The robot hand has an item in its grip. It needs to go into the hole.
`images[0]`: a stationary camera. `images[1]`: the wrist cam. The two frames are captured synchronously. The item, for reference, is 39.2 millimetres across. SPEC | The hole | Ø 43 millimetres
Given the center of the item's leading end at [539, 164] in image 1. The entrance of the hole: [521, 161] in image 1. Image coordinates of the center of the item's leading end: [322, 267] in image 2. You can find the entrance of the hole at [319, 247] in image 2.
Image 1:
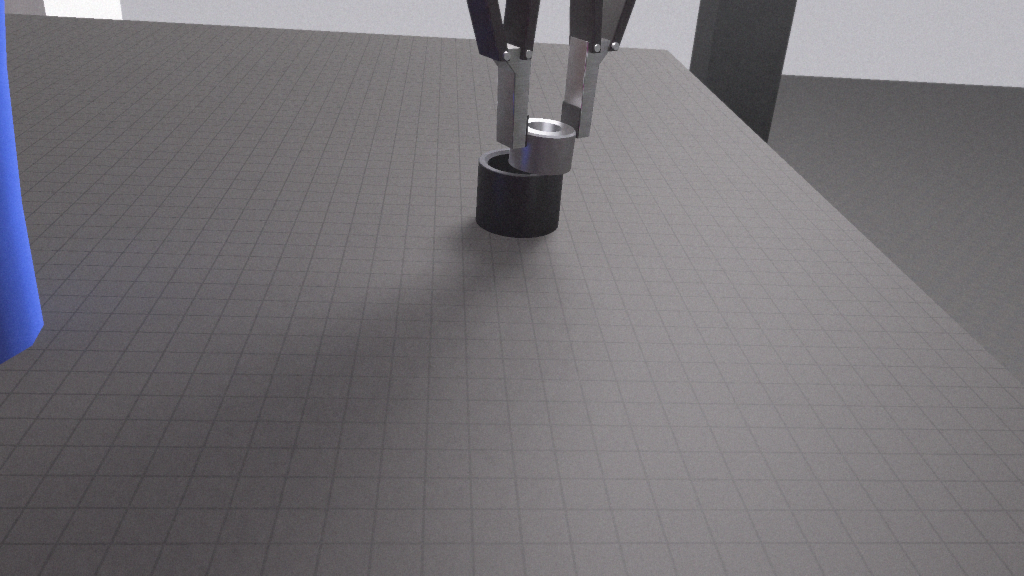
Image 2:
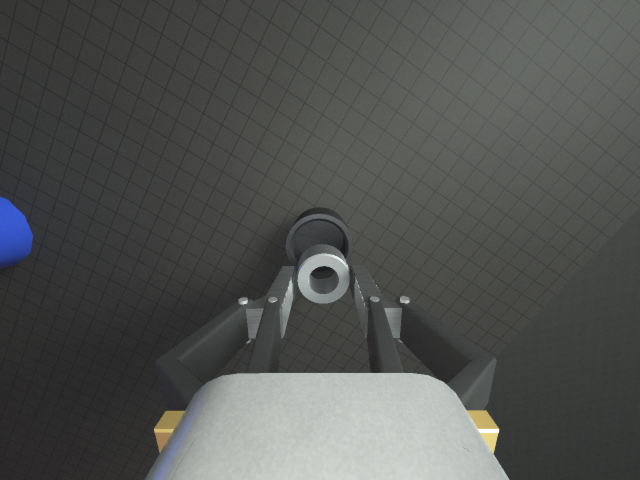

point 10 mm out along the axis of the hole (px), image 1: [522, 146]
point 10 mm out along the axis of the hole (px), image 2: [319, 251]
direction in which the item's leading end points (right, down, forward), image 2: [-0.04, -0.26, 0.96]
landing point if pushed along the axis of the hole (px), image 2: [322, 266]
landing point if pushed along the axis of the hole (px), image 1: [539, 168]
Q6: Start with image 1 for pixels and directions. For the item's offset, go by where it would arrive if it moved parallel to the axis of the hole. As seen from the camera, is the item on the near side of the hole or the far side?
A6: near
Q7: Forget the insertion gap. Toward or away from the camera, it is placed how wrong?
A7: Too much toward the camera
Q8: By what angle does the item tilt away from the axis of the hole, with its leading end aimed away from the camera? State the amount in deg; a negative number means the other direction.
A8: -1.2
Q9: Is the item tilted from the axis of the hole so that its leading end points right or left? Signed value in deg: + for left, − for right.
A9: 2.5
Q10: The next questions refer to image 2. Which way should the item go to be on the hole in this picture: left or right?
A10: left
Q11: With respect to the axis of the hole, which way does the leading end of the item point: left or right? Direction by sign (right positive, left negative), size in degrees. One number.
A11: -2.7
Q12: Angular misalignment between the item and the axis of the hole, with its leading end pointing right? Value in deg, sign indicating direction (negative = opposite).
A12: -2.7
